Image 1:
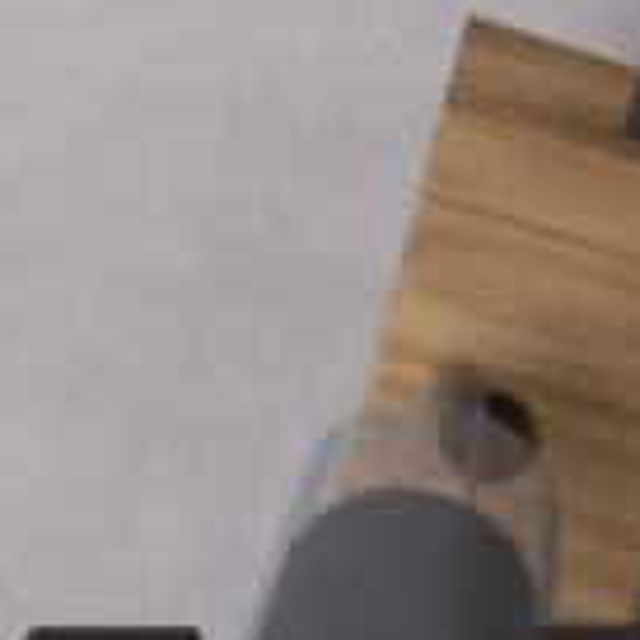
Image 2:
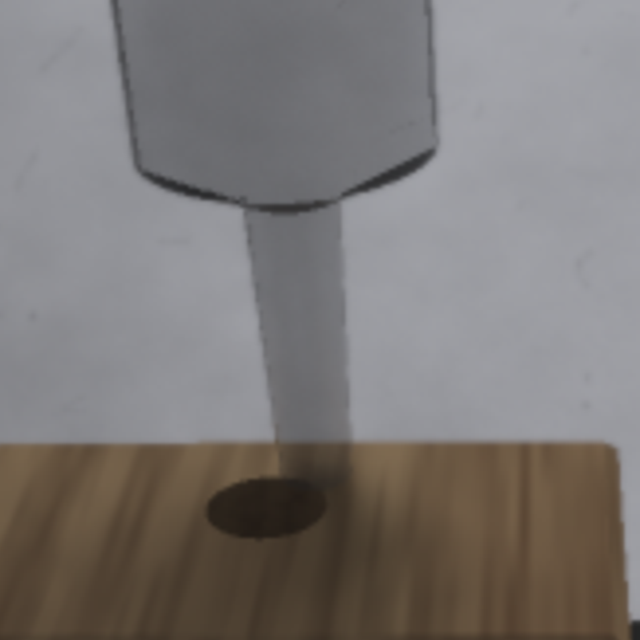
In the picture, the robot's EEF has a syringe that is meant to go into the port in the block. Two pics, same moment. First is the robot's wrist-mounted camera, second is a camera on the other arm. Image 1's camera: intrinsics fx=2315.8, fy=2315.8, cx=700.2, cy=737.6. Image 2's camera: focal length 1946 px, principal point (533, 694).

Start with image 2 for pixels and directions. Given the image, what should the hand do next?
Move the syringe 3 mm left and 3 mm toward the camera. Then push it straight in.
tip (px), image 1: (455, 392)
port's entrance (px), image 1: (487, 436)
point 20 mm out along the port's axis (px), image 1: (469, 553)
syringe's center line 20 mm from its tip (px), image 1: (429, 509)
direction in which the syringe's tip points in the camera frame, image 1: [0.00, -0.52, 0.85]
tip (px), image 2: (316, 473)
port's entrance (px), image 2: (266, 507)
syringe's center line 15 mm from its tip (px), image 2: (297, 260)
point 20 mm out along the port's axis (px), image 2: (238, 216)
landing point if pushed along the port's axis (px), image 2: (317, 482)
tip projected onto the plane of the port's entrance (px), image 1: (456, 389)
